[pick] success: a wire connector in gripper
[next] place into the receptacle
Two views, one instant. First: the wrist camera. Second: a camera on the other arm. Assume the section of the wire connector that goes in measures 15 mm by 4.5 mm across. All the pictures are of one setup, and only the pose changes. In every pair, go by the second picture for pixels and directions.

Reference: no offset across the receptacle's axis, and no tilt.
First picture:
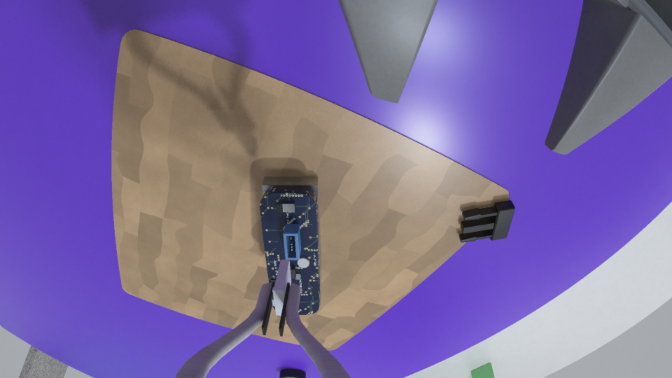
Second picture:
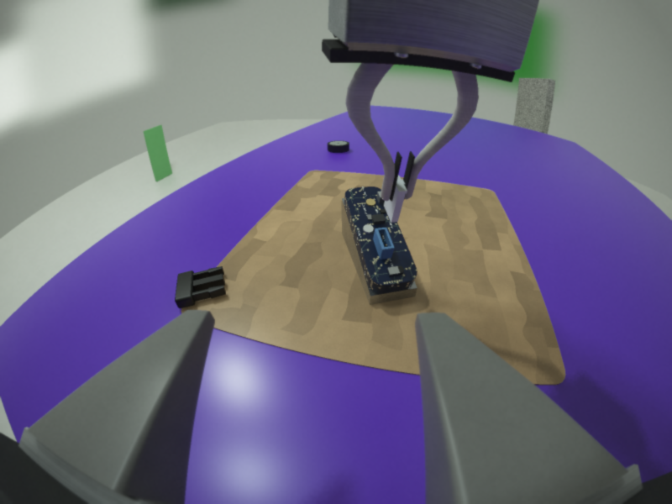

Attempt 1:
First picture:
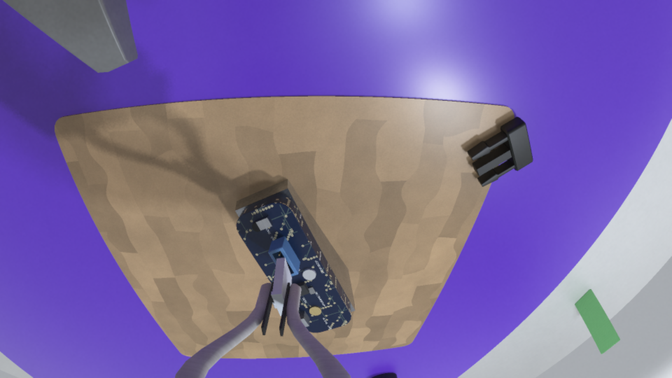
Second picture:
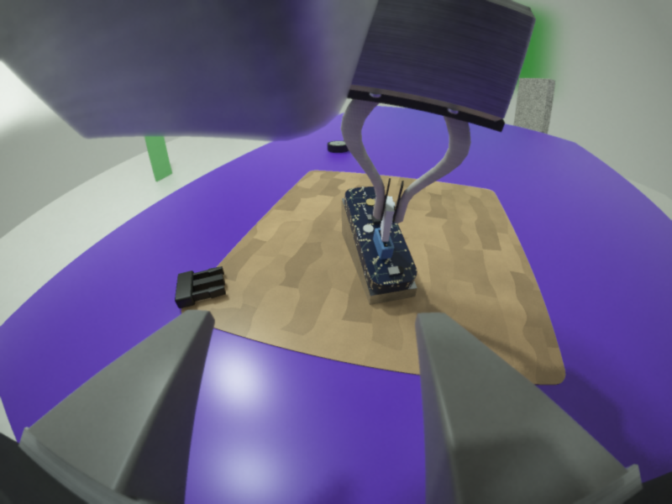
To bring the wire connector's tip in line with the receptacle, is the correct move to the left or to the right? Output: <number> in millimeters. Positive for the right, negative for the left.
0.8
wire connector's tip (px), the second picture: [384, 234]

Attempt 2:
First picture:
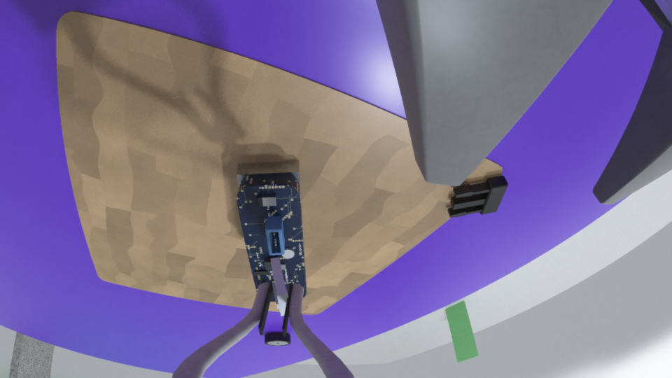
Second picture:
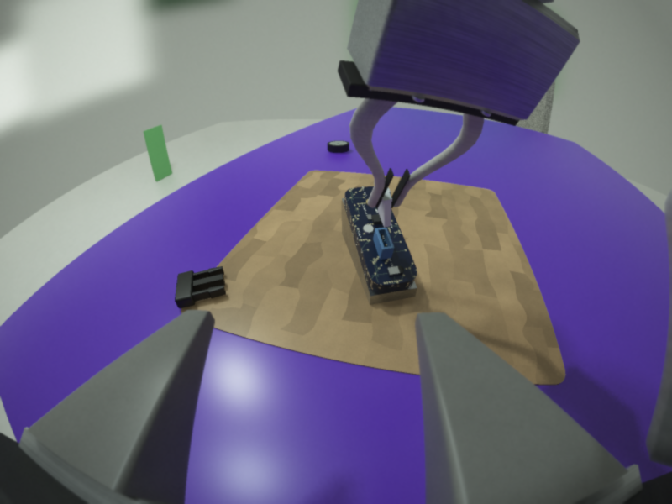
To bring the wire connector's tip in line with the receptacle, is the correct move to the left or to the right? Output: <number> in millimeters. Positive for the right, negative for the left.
3.3
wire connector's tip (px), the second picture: [384, 218]

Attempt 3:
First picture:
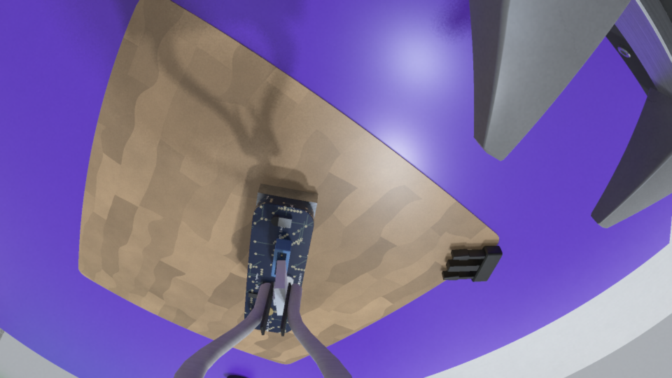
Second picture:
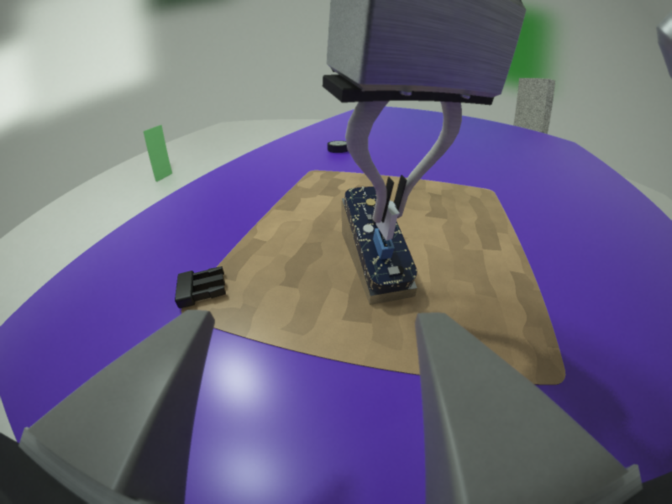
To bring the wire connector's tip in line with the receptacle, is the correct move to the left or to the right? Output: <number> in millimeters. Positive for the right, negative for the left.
1.5
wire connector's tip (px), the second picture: [384, 231]
